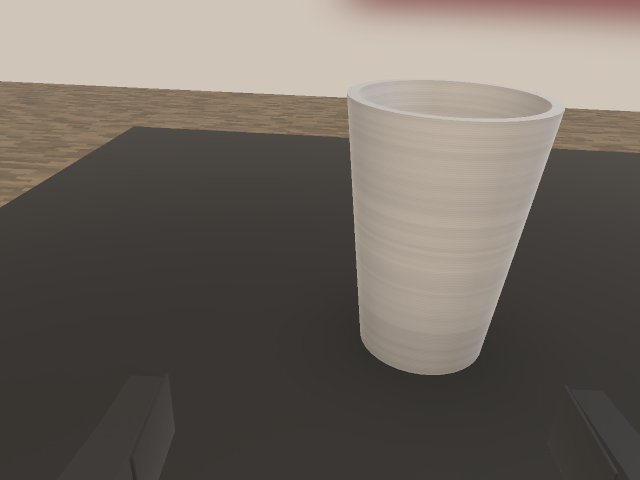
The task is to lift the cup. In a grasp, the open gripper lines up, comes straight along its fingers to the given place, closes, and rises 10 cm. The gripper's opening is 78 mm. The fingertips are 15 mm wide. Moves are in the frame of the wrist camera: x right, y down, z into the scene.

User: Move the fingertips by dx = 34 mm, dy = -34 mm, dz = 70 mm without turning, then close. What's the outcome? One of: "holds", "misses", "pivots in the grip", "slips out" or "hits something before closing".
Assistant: holds
